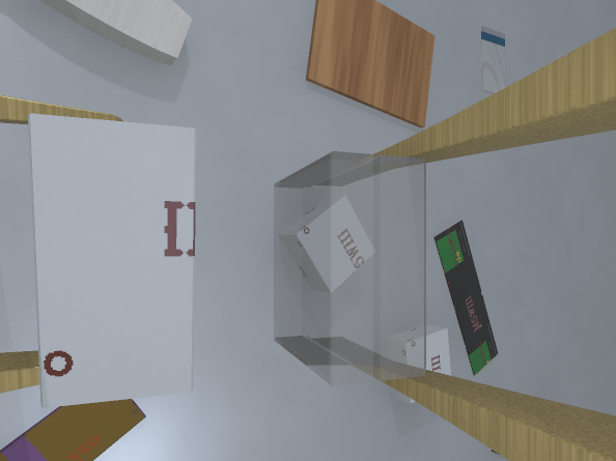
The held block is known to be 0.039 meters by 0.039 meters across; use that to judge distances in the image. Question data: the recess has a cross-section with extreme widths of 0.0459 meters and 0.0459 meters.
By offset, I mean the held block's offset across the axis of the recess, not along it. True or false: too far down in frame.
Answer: False

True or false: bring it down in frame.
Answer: True

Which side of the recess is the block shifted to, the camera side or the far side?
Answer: The camera side, 24.4 mm.

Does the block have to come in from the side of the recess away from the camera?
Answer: No

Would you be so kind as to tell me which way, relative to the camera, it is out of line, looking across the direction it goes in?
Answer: Toward the camera
